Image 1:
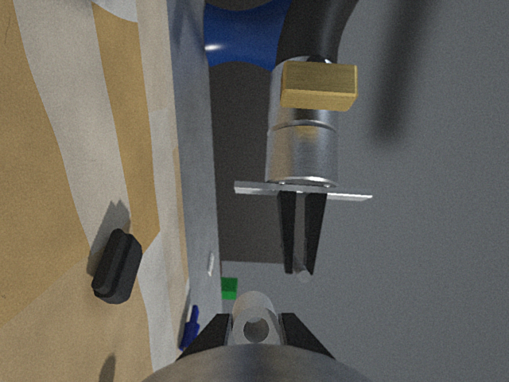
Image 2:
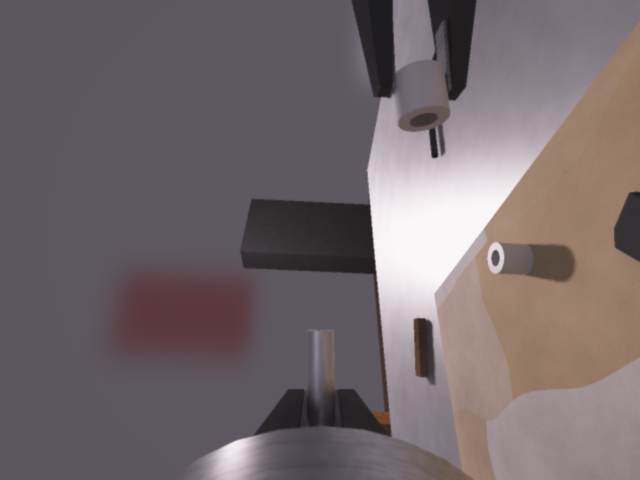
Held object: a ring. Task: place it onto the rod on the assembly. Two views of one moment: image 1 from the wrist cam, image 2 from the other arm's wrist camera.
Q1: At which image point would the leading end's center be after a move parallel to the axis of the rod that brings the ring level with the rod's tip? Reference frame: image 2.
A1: (438, 330)

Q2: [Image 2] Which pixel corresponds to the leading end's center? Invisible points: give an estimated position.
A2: (423, 120)

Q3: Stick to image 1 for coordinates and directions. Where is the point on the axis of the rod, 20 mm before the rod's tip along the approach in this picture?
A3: (310, 286)

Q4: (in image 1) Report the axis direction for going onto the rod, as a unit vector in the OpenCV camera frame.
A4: [-0.02, 0.02, 1.00]

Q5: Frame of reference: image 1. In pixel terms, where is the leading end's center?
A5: (252, 311)

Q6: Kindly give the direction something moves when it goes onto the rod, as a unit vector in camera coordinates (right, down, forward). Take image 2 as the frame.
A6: [0.01, 0.98, -0.20]

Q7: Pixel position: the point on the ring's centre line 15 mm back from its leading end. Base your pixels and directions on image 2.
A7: (417, 80)

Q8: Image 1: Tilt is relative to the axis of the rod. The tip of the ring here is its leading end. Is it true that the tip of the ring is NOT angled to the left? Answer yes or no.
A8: no

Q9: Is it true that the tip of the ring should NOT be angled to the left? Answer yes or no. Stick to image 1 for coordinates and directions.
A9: yes

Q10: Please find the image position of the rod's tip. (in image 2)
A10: (320, 330)

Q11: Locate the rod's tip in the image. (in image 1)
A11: (304, 276)

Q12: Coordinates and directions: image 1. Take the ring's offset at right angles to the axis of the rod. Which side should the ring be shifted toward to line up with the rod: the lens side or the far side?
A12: the far side

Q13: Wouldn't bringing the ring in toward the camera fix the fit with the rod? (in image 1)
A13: No

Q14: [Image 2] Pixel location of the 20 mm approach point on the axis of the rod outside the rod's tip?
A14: (319, 266)

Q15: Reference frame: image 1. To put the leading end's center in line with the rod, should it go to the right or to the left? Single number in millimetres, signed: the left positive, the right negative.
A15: -32

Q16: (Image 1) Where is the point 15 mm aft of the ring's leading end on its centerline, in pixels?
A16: (255, 327)

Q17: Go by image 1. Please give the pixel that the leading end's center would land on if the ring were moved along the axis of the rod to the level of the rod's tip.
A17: (252, 267)
